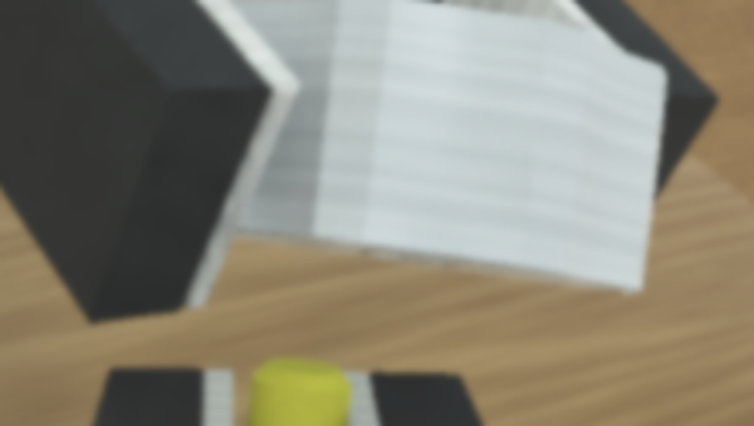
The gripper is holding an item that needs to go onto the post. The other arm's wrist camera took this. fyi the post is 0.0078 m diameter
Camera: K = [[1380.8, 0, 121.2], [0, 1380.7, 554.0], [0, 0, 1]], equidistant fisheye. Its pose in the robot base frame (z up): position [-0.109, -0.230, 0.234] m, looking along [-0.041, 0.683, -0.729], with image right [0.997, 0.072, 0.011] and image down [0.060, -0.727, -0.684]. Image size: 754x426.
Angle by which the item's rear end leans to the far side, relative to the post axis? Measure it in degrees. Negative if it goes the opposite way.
+8
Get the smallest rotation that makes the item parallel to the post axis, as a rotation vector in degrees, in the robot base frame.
[8, -2, 1]
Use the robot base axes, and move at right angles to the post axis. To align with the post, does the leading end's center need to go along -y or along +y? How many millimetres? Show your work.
Move right ≈ -7.1 mm, along [0.99, -0.12, 0.03]
Move to the far side ≈ -3.0 mm, along [0.12, 0.88, -0.46]
y: -7.1 × -0.12 + -3.0 × 0.88 = -1.8 mm
=> -y, 1.8 mm
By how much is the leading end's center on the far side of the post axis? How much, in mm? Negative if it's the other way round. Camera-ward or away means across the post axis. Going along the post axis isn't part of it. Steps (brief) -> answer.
Leading end at x=409, y=259, post at x=303, y=366
Gap along the axis ≈ 8.9 mm
Pushed straight on, it lands at x=395, y=370
Its miss has a component of 7.6 px to the far side
Scale that way ≈ 2.49 px/mm
Offset = 7.6 / 2.49 = 3.1 mm
=> +3.1
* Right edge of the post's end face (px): x=340, y=370
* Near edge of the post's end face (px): x=301, y=373
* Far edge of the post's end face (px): x=305, y=359
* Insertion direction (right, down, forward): [-0.07, 0.94, 0.34]
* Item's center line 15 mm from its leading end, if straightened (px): x=429, y=66
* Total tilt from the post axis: 8°
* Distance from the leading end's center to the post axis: 7.8 mm
